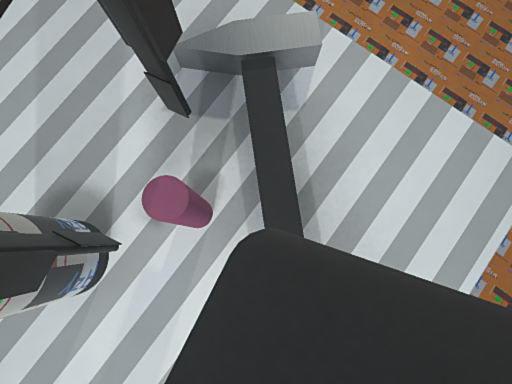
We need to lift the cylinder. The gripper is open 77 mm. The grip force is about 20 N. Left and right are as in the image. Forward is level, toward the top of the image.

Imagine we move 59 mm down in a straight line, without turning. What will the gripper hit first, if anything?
Nothing
